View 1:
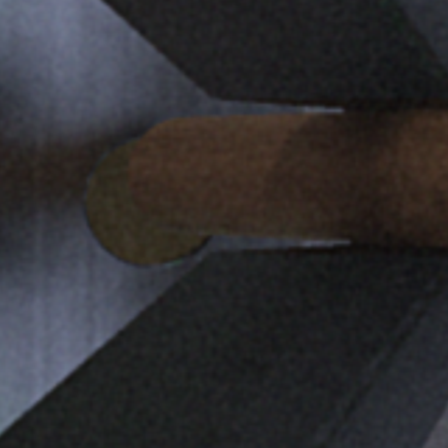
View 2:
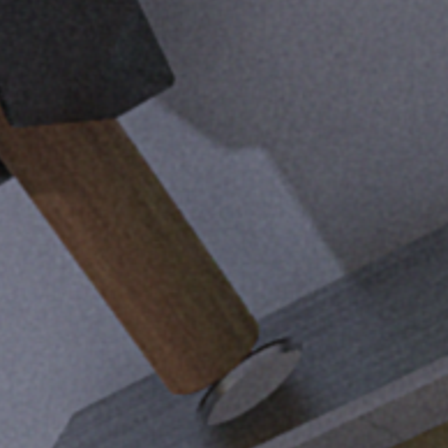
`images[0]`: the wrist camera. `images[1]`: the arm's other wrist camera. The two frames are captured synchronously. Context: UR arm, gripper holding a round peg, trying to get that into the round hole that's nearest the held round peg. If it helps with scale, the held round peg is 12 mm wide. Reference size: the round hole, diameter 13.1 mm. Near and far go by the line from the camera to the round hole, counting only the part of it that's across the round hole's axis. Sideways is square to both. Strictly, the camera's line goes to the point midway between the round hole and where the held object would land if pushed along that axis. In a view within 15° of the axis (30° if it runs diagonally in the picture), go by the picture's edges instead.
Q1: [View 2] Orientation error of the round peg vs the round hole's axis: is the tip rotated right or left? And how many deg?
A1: 0.0°
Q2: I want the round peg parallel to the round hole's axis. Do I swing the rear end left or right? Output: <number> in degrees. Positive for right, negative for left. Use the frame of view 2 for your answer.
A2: 0.0
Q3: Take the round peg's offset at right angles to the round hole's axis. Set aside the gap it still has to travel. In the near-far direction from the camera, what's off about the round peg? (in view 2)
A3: It's too far from the camera.
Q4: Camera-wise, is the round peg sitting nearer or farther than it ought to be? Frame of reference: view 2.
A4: farther
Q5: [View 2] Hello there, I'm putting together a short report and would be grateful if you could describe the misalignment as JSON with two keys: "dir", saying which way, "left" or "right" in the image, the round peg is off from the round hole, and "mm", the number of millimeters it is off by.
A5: {"dir": "left", "mm": 1.6}
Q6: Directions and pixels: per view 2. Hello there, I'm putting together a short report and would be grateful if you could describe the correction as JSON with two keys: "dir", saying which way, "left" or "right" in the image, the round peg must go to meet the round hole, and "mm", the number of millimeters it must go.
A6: {"dir": "right", "mm": 1.6}
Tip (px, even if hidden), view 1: (186, 175)
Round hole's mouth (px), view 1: (156, 201)
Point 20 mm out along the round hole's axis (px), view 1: (261, 204)
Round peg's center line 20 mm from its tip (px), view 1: (294, 176)
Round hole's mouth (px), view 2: (249, 379)
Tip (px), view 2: (217, 361)
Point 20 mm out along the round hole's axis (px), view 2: (147, 234)
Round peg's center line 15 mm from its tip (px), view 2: (141, 253)
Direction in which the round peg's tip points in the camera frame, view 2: [0.51, 0.83, 0.22]
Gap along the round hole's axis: 3.0 mm
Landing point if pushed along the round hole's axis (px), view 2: (232, 381)
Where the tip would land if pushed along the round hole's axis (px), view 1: (171, 175)
